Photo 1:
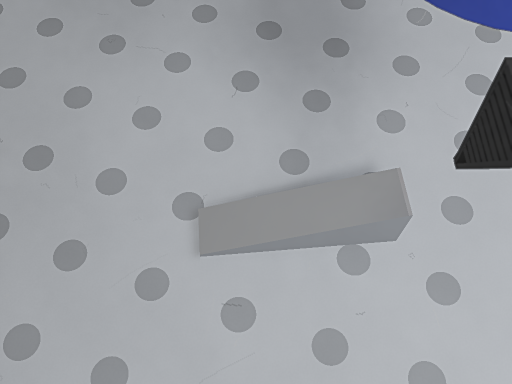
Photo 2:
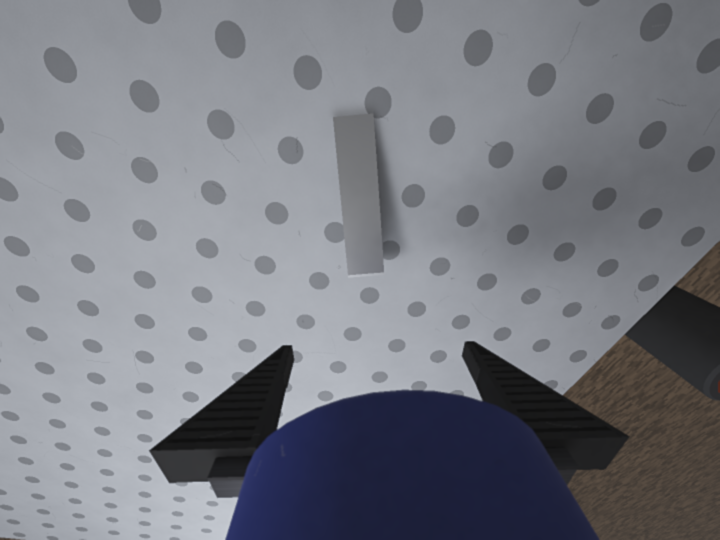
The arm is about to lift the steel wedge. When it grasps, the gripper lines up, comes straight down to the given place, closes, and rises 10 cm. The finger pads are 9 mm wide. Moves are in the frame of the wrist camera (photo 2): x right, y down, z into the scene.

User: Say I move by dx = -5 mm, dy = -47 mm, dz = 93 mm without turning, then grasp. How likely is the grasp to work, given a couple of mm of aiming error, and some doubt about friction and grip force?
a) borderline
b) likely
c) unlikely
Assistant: b

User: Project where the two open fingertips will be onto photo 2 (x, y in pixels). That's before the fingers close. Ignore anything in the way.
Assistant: [316, 256] and [412, 254]

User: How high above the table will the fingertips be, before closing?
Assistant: 20 mm
